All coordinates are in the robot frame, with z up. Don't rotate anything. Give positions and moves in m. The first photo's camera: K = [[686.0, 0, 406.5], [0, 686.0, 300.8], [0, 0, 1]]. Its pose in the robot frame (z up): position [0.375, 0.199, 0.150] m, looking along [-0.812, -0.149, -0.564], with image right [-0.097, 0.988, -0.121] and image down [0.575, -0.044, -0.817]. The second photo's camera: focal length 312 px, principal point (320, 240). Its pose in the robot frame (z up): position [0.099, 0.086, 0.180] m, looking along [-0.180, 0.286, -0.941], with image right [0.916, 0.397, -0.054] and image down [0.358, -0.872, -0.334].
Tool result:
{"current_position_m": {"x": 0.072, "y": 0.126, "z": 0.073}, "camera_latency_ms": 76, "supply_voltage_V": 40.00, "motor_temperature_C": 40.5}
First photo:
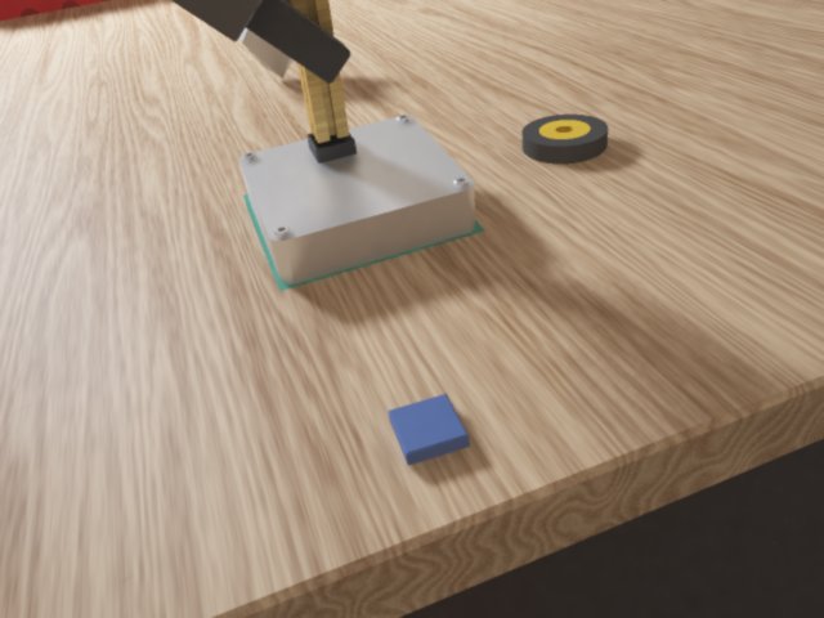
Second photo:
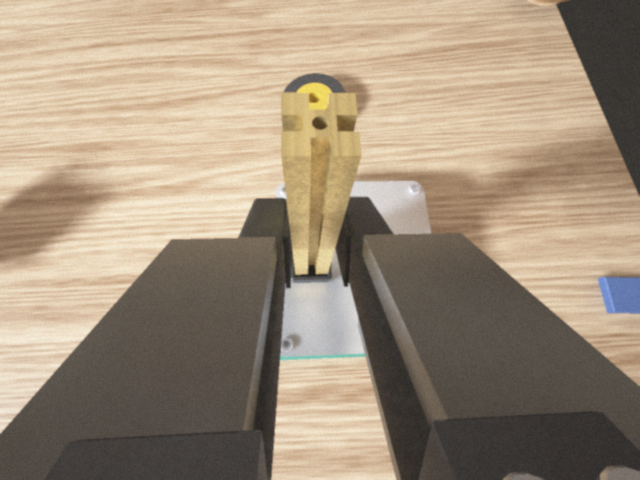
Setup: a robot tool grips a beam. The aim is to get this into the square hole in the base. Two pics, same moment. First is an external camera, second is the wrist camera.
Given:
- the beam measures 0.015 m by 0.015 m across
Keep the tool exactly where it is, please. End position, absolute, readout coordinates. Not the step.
{"x": 0.072, "y": 0.126, "z": 0.073}
